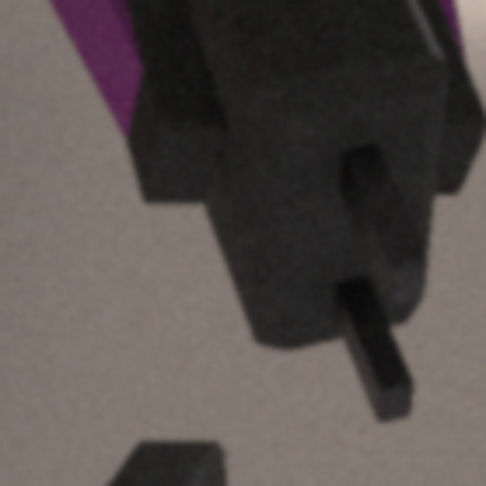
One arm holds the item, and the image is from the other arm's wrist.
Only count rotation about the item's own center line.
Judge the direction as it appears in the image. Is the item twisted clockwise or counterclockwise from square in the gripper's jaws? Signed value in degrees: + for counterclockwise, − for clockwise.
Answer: 12
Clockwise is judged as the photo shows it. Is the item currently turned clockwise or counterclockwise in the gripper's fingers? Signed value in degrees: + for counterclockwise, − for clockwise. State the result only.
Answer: 12
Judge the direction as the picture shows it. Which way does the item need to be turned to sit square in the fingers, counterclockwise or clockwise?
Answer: clockwise
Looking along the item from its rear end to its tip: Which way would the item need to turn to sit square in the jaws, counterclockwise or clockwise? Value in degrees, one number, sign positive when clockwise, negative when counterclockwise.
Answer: -12
